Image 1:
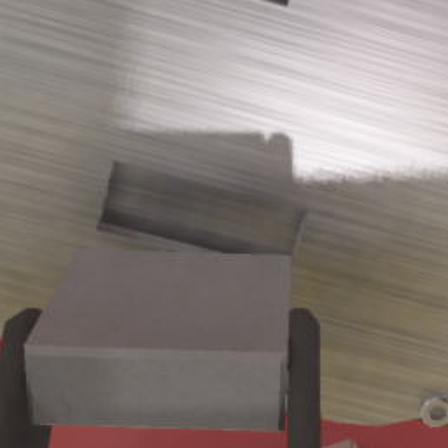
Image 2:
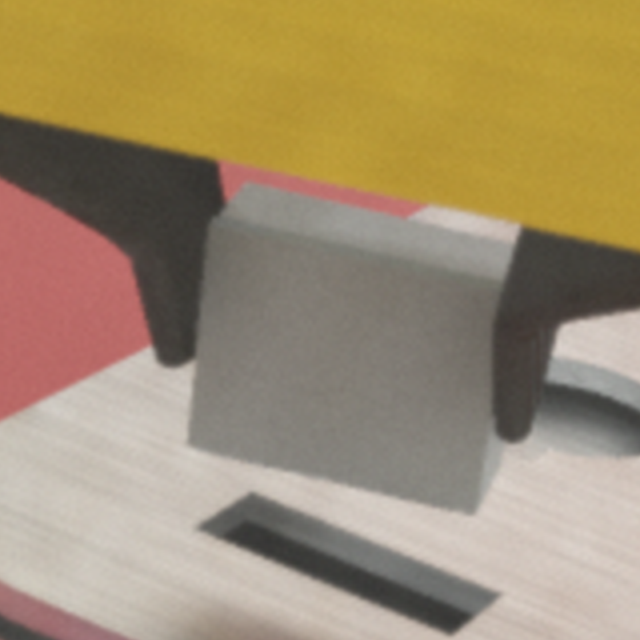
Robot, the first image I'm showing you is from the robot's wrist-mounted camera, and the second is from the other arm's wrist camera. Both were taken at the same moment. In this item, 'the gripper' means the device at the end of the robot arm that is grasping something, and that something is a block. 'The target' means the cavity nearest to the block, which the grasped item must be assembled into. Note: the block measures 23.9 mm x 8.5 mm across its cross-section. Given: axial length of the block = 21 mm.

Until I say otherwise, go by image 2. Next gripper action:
Tilt the block's back end 2 deg right and 3 deg to the far side, pivoting on its leading end. Twist it 14 deg clockwise, as seen from its back end. Shift the block 1.7 mm right and 3.2 mm to the far side. Then guide it straight in.
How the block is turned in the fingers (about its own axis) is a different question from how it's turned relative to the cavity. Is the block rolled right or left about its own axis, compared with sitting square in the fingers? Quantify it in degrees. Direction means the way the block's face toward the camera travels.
2 deg left
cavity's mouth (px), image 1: (202, 221)
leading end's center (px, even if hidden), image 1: (185, 283)
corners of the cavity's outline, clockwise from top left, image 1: (113, 160), (308, 211), (287, 278), (96, 230)
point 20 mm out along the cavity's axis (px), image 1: (186, 292)
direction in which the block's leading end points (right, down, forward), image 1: [0.00, -0.30, 0.96]
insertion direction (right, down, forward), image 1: [-0.03, -0.24, 0.97]
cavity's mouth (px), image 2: (348, 561)
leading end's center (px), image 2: (344, 462)
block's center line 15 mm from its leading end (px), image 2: (366, 296)
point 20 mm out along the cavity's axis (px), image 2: (387, 345)
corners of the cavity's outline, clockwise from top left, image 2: (191, 528), (251, 491), (504, 594), (451, 637)
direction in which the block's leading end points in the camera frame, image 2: [-0.17, 0.87, 0.46]
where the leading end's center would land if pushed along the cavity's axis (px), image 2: (324, 576)
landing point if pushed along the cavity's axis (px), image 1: (193, 246)
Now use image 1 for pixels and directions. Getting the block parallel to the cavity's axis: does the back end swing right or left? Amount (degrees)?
1 deg right
